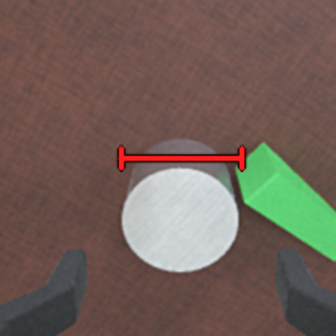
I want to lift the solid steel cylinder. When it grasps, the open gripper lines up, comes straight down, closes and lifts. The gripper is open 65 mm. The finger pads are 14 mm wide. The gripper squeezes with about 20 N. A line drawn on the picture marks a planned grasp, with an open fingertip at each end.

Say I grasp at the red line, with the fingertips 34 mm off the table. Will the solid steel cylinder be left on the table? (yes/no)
yes
